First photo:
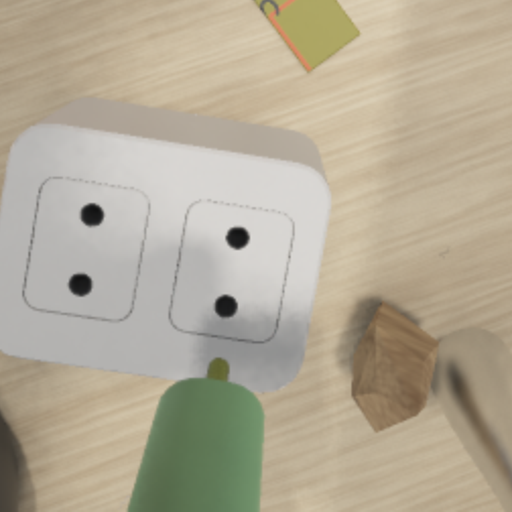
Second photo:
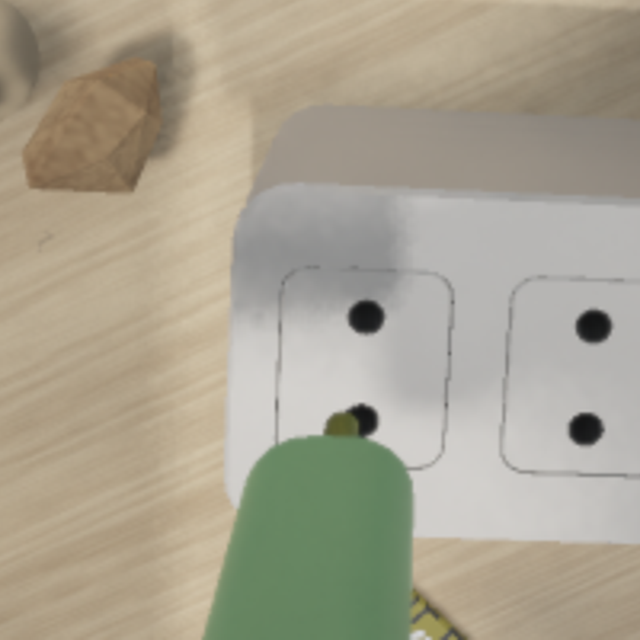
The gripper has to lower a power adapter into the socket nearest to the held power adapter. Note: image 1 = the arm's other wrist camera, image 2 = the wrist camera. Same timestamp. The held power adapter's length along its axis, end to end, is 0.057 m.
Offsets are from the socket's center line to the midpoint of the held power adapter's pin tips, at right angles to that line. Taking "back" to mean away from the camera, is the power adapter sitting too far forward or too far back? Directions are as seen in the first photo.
too far back
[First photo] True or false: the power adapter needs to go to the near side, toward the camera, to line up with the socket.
True
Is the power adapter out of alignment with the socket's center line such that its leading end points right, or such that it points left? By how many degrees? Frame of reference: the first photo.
Right, 1°
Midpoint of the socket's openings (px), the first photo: [231, 272]
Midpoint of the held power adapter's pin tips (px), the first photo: [211, 408]
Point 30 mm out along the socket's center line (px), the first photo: [222, 339]
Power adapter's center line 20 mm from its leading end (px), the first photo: [196, 498]
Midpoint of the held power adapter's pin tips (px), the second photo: [337, 496]
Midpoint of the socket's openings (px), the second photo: [363, 369]
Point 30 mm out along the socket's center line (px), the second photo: [342, 511]
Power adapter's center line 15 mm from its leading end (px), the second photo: [324, 592]
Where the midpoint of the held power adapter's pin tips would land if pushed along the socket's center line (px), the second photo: [365, 317]
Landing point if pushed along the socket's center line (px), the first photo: [226, 306]
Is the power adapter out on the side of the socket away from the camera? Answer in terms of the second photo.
No
